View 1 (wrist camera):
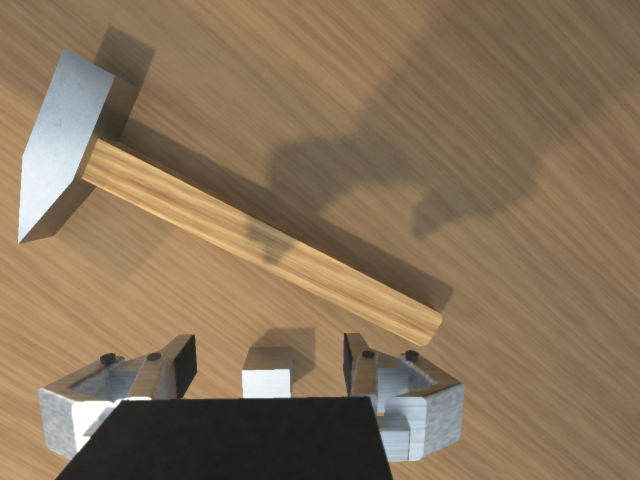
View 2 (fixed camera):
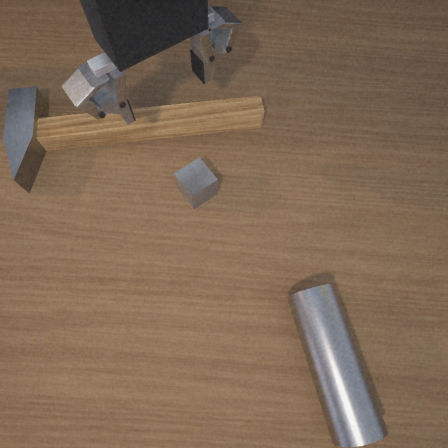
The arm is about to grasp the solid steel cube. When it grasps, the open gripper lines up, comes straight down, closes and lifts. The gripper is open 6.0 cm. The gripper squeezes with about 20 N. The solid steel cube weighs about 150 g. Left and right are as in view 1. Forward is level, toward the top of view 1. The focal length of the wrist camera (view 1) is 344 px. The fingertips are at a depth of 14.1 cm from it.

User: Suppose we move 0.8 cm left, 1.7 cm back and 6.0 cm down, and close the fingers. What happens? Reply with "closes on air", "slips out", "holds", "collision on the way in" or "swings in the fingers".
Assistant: closes on air
